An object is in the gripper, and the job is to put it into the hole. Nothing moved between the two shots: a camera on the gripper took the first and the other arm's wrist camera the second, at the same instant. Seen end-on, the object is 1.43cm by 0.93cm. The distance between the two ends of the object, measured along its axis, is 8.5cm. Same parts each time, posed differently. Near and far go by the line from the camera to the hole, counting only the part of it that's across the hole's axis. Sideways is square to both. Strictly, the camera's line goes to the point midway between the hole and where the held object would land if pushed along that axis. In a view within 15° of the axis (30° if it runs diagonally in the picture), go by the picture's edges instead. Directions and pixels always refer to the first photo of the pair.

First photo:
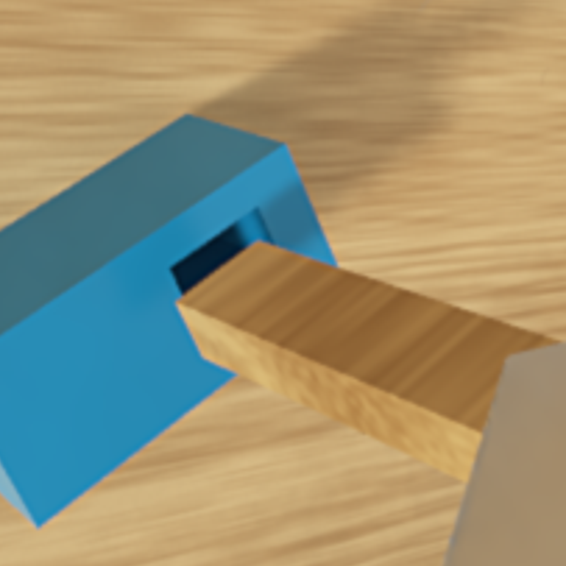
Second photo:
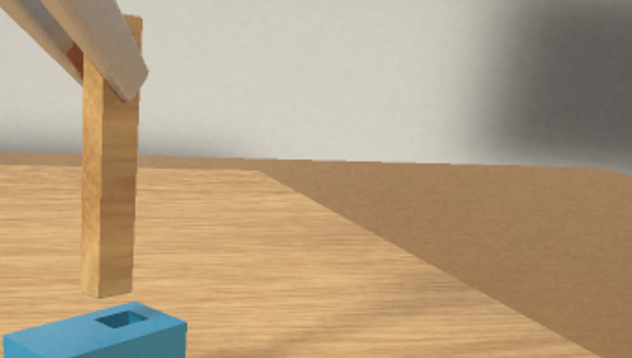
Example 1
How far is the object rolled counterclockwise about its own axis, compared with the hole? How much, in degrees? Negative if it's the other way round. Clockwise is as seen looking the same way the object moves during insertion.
0
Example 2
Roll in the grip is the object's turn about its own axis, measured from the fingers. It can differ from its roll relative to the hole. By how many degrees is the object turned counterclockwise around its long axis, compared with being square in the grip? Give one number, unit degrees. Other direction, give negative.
0
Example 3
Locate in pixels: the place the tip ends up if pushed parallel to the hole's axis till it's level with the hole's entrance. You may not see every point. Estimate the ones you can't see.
[193, 279]

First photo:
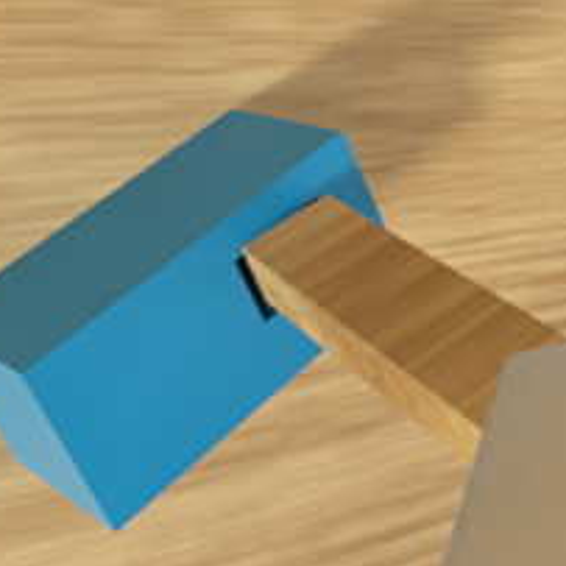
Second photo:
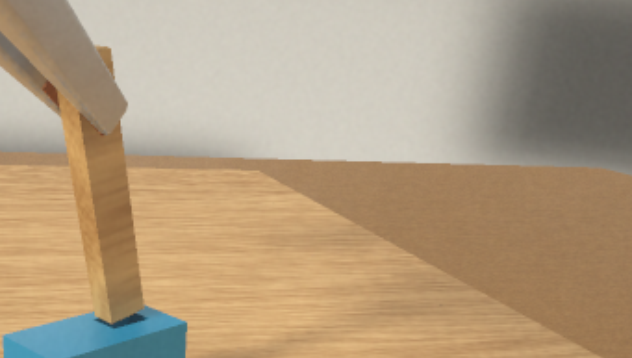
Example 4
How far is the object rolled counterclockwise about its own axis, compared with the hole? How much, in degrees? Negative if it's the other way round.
-2
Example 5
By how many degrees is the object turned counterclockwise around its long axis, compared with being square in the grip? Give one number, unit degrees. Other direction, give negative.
0
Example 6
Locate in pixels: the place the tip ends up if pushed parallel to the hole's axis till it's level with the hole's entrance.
[290, 244]

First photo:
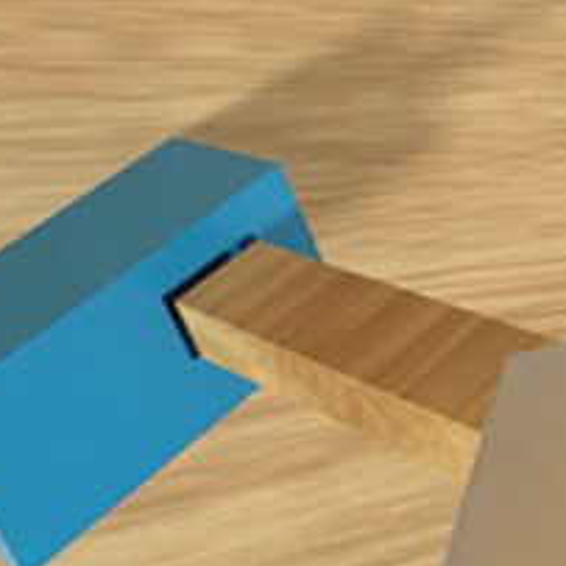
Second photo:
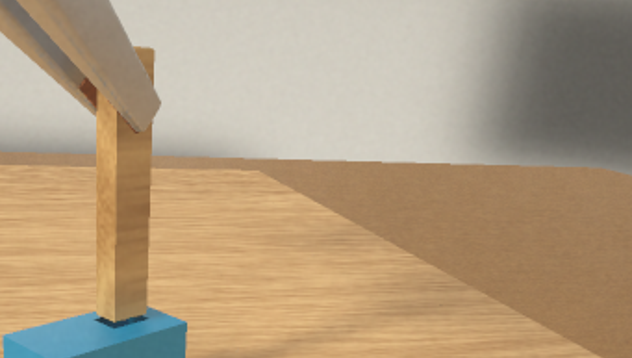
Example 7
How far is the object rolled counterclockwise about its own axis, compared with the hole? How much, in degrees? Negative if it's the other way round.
0
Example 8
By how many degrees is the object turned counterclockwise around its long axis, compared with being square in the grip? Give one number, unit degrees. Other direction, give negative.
0
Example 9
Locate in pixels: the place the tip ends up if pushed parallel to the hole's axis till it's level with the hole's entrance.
[223, 294]

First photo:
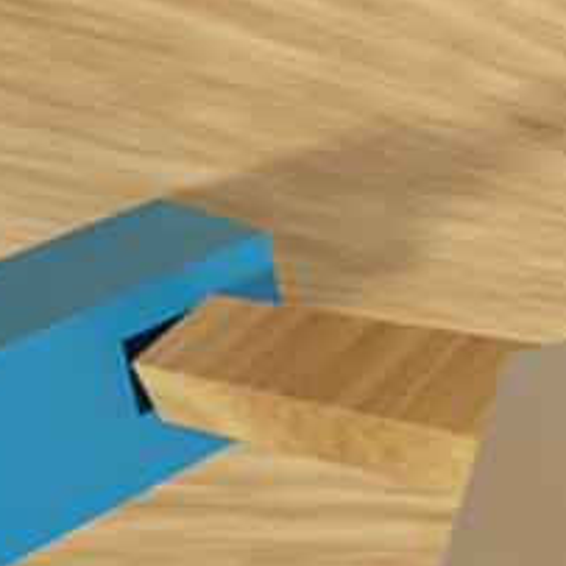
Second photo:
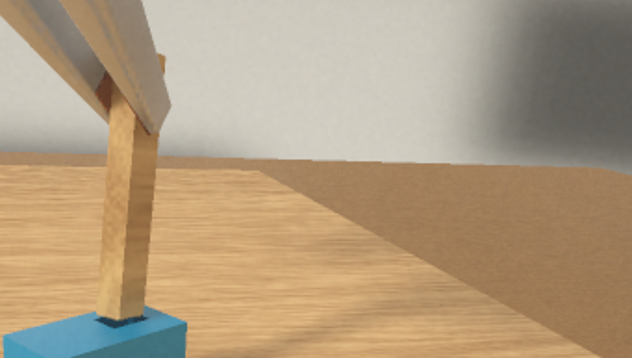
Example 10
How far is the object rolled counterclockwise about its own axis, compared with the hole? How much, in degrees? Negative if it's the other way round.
13
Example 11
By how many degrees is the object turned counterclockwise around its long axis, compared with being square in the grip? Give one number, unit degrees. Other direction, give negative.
0
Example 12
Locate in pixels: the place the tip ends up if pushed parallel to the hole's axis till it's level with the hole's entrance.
[179, 352]
